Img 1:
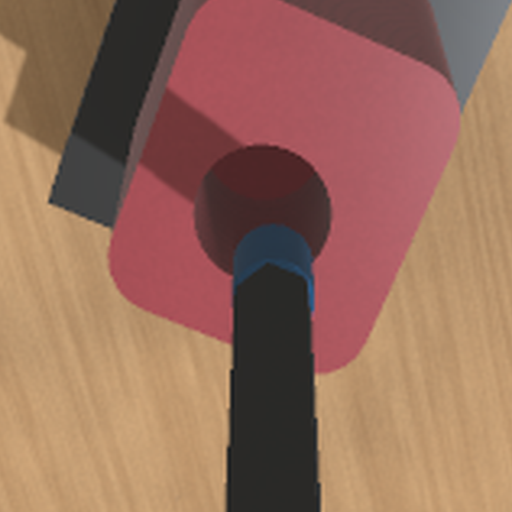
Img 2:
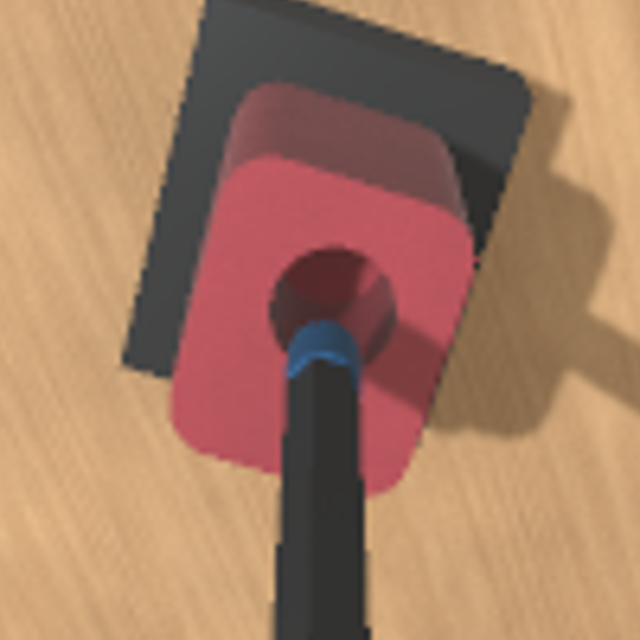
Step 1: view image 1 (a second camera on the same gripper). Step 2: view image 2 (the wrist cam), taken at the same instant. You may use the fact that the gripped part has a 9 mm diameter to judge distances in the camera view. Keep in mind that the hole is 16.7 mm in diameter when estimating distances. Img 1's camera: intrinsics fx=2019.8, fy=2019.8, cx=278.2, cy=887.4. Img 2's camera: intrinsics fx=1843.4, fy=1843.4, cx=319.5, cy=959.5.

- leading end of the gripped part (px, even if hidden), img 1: [273, 261]
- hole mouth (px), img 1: [262, 215]
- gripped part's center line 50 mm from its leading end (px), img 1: [273, 433]
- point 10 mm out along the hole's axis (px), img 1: [261, 241]
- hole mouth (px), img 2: [333, 313]
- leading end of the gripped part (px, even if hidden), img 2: [323, 356]
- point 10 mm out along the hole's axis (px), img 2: [333, 336]
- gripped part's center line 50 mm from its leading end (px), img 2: [322, 509]
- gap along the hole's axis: 17.4 mm
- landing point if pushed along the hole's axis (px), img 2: [323, 315]
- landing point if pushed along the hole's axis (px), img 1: [273, 214]
